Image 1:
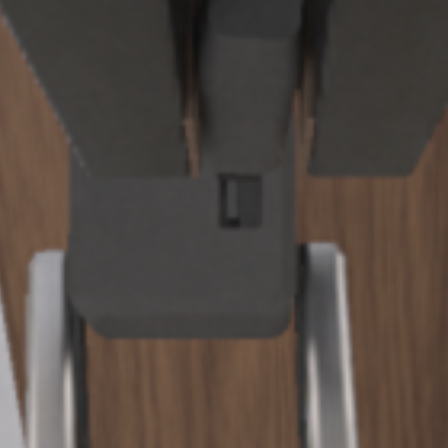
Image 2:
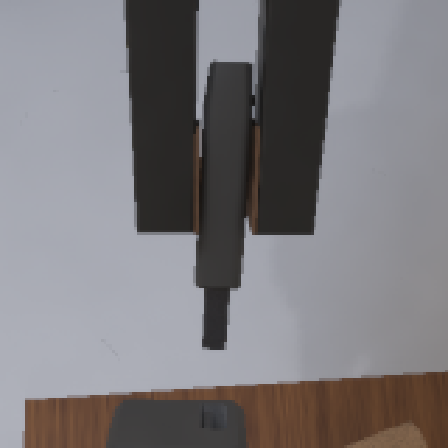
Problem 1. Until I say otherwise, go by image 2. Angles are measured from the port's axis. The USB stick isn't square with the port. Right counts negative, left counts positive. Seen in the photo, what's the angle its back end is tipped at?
-2°
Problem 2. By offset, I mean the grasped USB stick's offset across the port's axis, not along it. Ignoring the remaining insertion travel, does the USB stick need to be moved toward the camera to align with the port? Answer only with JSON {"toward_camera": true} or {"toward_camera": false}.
{"toward_camera": true}
